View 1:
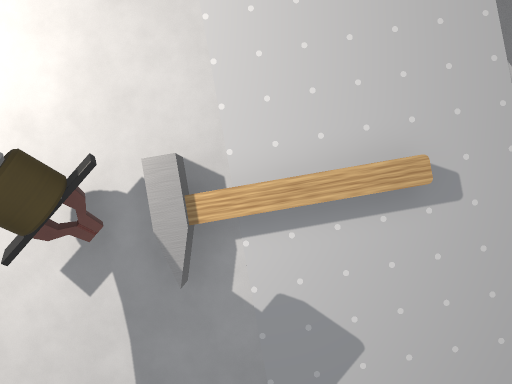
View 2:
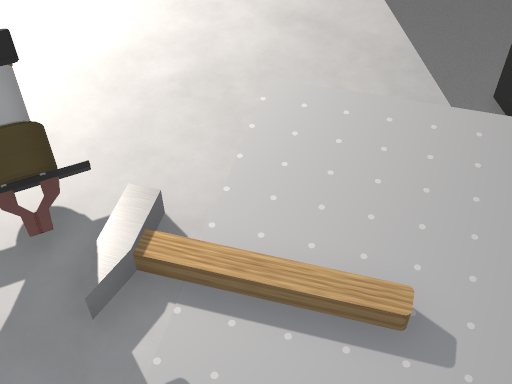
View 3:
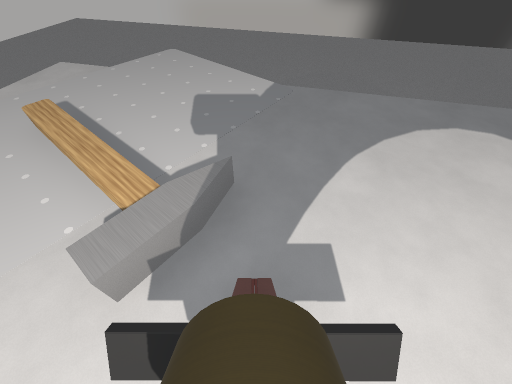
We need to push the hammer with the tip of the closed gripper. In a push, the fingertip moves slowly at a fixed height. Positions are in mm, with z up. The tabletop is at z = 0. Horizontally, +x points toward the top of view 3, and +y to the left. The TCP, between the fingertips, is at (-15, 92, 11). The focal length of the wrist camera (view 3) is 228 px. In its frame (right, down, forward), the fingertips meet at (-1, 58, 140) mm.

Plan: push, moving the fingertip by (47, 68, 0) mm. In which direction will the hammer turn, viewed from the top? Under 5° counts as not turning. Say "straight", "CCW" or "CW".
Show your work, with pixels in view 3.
The push goes from (254, 286) to (164, 222).
In view 3, it goes mostly left.
The center of mass is at (151, 213).
The push's line passes through the center of mass.
Pushing left, through the center of mass, slides it with almost no turn.
Answer: straight

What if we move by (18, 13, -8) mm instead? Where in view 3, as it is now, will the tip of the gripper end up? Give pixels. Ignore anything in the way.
(235, 263)

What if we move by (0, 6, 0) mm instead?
(244, 286)
